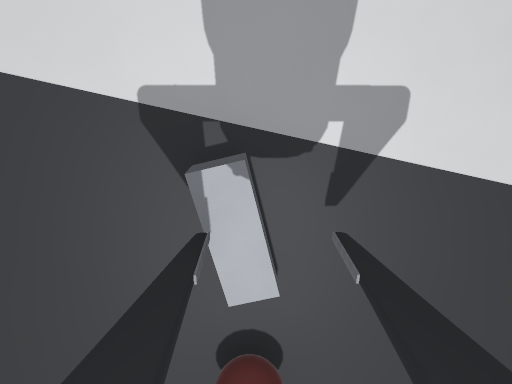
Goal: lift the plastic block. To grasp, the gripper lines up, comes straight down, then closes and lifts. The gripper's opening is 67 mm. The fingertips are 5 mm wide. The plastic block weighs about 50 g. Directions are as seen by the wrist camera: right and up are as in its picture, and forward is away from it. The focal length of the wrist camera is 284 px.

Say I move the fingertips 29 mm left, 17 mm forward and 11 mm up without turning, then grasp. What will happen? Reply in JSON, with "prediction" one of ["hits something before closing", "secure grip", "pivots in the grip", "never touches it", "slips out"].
{"prediction": "secure grip"}

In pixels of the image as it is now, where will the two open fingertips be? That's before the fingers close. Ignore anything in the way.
[166, 212] and [276, 212]

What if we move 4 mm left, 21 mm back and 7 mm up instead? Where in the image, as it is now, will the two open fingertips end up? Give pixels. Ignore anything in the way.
[193, 227] and [334, 227]
